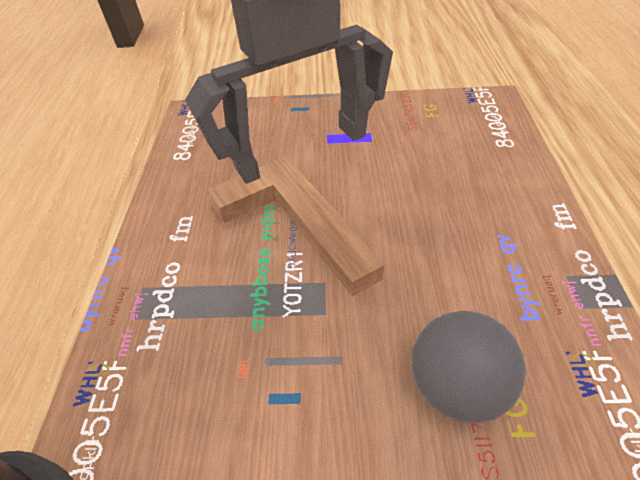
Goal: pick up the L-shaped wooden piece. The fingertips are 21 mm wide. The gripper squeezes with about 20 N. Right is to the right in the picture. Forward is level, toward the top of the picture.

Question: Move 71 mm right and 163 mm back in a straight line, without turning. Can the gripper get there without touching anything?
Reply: Yes.
